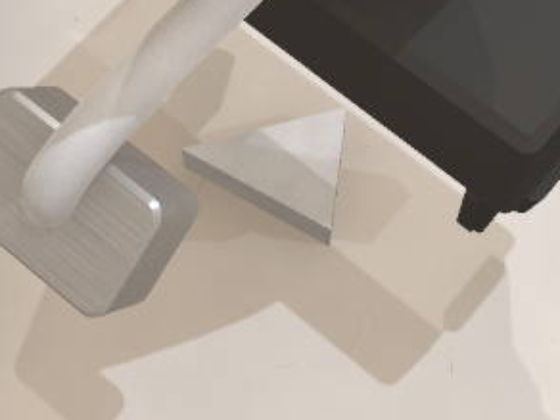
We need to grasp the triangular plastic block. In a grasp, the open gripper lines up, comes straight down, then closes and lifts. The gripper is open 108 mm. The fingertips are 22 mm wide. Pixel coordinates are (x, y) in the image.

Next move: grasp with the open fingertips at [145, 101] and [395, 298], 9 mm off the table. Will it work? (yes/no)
yes
